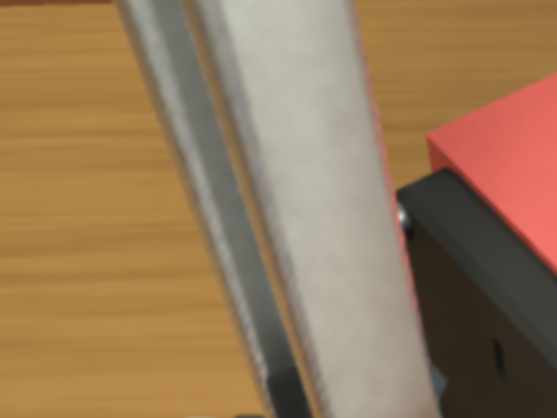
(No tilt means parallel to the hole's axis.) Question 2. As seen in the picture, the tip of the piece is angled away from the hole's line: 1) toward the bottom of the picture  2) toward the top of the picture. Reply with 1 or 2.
2

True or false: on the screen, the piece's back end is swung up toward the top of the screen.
False

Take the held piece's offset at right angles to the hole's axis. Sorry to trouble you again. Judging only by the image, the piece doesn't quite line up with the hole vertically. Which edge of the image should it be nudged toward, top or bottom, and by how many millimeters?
Bottom, 4.1 mm

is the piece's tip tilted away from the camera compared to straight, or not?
yes

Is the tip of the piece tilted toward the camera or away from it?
away

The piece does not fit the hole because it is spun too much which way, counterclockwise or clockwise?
counterclockwise

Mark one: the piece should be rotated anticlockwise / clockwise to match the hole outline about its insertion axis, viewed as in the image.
clockwise

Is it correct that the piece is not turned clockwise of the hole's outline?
Yes
